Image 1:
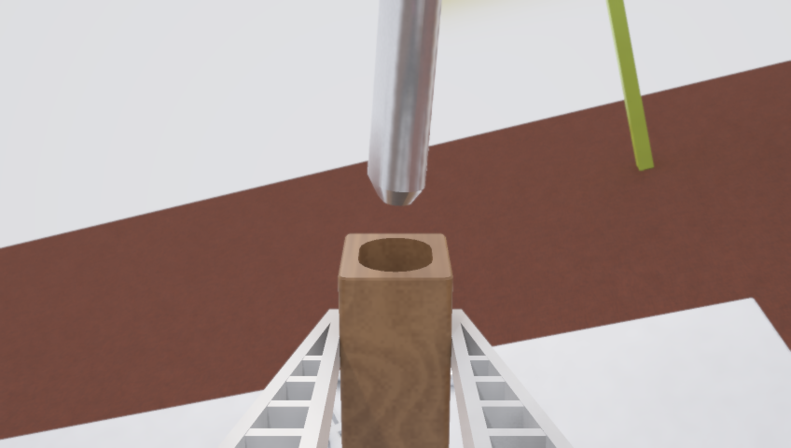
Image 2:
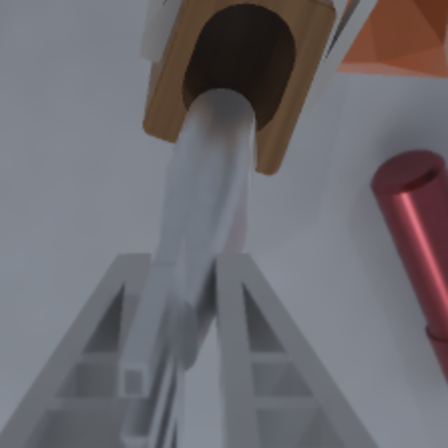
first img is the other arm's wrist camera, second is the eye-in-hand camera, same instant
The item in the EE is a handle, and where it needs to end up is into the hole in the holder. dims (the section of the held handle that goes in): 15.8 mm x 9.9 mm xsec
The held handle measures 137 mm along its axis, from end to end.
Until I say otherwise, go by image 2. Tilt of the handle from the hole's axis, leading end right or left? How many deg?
right, 3 degrees

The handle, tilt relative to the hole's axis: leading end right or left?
right

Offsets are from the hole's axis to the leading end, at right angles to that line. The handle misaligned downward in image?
Yes

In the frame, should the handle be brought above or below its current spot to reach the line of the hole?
Above

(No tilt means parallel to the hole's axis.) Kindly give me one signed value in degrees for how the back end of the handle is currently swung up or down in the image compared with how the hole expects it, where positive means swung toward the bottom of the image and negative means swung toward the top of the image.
-5°

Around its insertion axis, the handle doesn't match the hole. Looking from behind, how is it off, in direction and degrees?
Counter-clockwise by 20°

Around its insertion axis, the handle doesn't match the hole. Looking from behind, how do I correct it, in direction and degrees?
Clockwise by 20°

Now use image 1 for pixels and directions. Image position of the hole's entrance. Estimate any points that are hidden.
(395, 253)

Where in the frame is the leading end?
(394, 198)

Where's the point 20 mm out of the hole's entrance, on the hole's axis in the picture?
(395, 156)

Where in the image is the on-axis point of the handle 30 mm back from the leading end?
(405, 52)

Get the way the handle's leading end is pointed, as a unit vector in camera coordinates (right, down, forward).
[-0.08, 0.93, 0.36]

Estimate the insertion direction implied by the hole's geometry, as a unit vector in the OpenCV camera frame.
[0.00, 0.96, 0.29]

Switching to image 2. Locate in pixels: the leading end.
(222, 138)

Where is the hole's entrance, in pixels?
(238, 71)

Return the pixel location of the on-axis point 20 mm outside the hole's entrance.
(240, 105)

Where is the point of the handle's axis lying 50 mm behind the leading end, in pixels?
(203, 216)

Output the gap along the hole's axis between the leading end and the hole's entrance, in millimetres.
9.4 mm

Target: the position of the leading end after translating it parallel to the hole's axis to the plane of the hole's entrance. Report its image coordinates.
(222, 121)

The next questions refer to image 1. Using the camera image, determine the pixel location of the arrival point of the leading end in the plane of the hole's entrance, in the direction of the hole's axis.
(394, 241)
